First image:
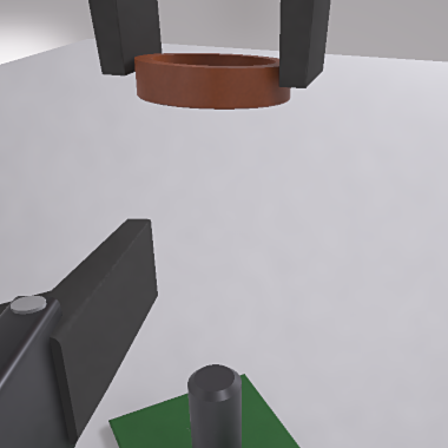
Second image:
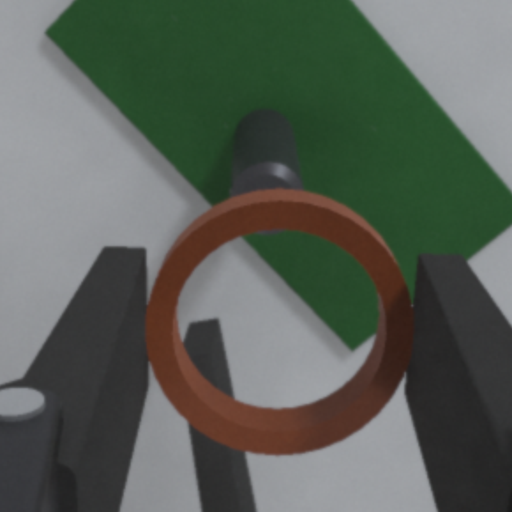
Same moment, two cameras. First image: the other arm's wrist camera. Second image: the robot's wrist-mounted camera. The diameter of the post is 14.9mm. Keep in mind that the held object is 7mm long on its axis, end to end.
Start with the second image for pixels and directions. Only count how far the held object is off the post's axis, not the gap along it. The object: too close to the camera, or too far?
Too close

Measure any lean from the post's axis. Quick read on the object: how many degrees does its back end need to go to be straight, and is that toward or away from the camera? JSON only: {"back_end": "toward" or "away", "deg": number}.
{"back_end": "away", "deg": 5}
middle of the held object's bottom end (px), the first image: (214, 96)
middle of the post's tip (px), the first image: (214, 377)
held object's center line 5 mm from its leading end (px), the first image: (214, 71)
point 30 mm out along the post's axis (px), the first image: (210, 284)
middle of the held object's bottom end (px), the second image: (277, 315)
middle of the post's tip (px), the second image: (267, 201)
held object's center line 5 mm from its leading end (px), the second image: (278, 327)
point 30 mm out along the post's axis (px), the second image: (270, 253)
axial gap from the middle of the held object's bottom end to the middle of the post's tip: 73.3 mm
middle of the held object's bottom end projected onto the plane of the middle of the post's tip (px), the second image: (267, 166)
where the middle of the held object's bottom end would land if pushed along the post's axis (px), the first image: (222, 361)

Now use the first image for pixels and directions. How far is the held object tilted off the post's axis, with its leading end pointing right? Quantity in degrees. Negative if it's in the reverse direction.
-1
